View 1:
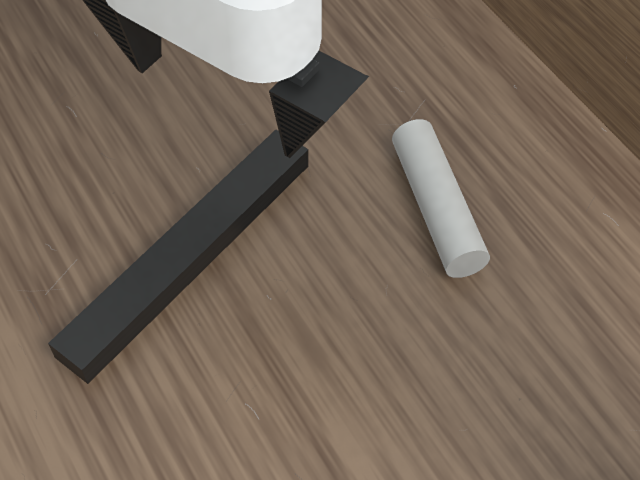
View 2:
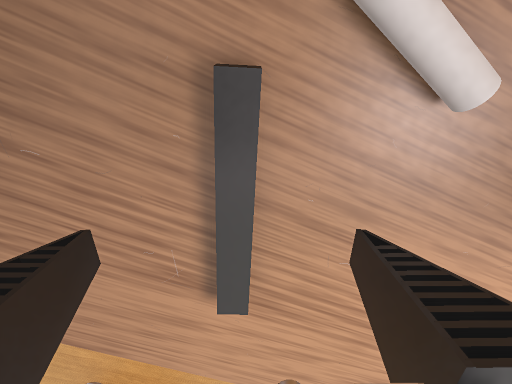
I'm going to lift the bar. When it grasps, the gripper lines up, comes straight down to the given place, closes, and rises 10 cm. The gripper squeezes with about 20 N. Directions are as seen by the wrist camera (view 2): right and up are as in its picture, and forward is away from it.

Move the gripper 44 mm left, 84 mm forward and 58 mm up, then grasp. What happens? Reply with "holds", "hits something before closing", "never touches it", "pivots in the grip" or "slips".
hits something before closing

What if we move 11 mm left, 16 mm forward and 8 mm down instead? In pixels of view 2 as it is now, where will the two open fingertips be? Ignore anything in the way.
(90, 258) and (317, 257)

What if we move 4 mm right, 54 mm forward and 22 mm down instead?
(152, 267) and (329, 266)

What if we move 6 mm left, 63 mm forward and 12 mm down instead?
(141, 247) and (310, 247)

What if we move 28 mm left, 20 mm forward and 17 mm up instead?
(61, 203) and (282, 203)
